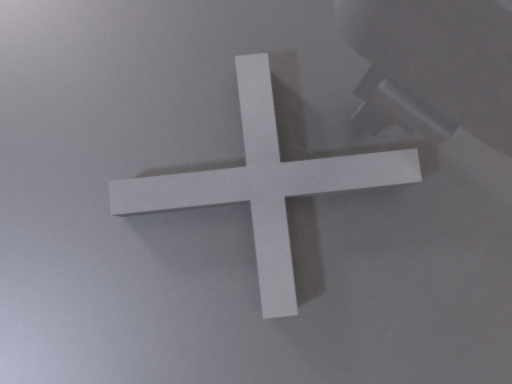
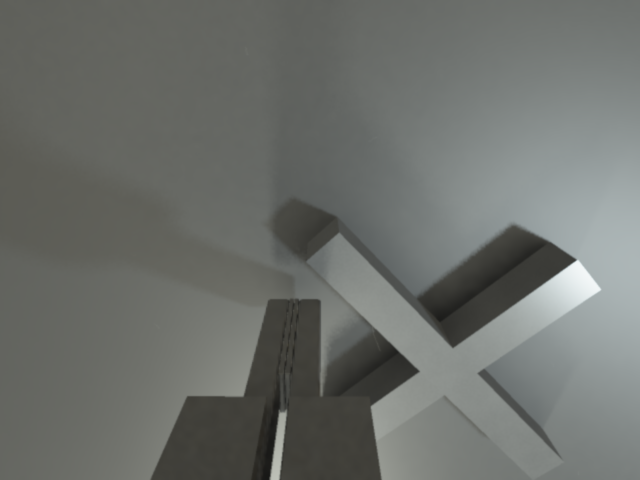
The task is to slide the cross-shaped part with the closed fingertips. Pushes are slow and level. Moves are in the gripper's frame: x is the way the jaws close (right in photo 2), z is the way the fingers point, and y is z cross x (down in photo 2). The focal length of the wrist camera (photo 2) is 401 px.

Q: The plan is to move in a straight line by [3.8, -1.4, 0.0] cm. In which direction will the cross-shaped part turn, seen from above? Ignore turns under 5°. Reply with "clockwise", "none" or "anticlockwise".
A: clockwise
